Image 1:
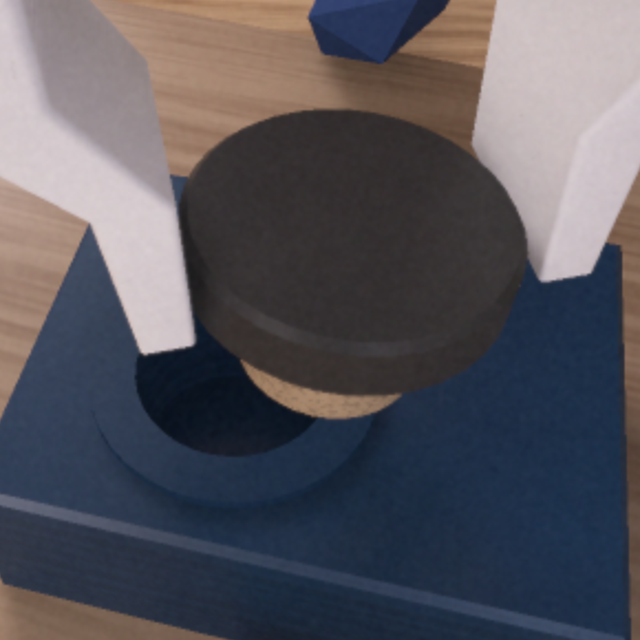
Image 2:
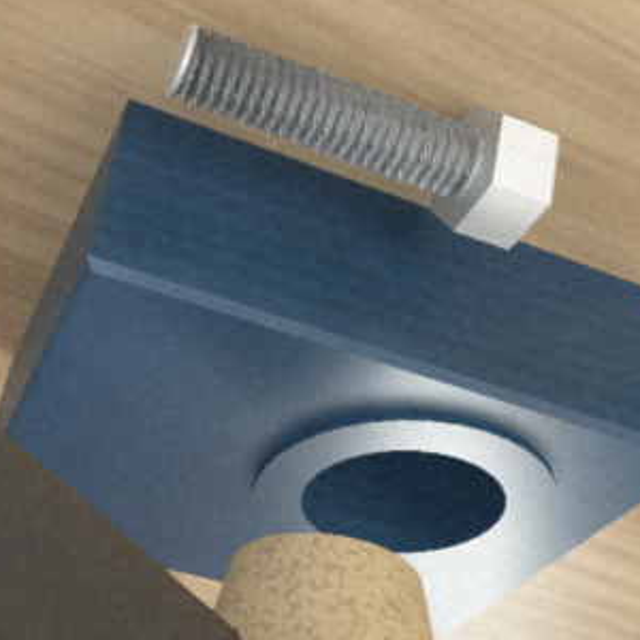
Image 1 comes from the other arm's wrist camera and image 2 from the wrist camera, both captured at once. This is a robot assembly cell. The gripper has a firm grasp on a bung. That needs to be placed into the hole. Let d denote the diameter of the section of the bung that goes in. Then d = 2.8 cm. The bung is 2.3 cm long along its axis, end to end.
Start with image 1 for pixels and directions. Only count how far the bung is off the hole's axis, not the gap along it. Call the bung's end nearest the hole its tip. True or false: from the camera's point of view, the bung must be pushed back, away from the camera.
True

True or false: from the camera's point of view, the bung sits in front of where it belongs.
True

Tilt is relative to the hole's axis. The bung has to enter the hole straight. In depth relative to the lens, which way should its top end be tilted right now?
Toward the lens

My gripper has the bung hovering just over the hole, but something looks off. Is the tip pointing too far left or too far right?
Too far left.

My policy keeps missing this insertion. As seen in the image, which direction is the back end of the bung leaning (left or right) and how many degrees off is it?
Right, 4 degrees

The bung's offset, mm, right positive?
13 mm

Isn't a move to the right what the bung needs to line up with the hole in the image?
No
